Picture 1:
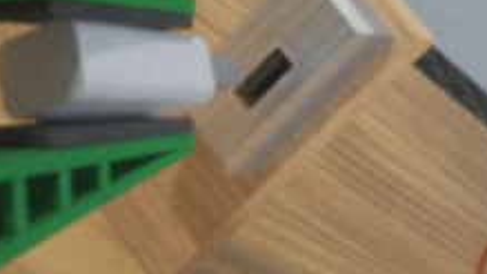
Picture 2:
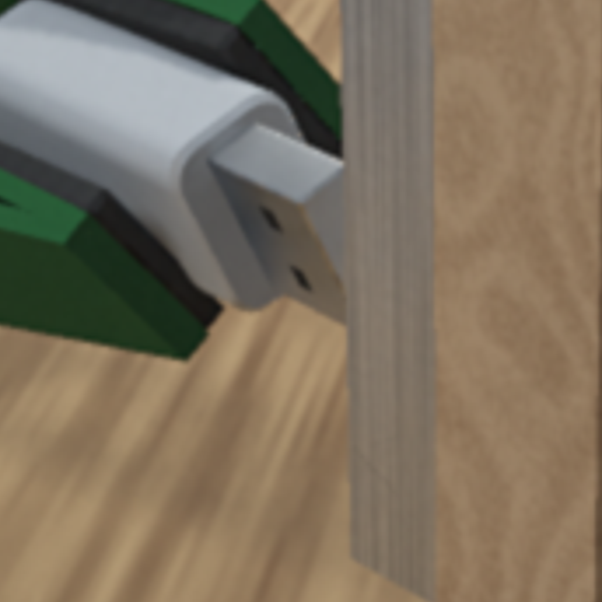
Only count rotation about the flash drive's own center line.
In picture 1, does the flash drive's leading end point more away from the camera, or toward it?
away

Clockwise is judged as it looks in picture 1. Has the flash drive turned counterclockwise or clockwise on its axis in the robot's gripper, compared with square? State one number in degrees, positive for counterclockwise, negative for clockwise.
15.1

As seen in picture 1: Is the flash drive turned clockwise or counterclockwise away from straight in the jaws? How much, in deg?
counterclockwise, 15.1°
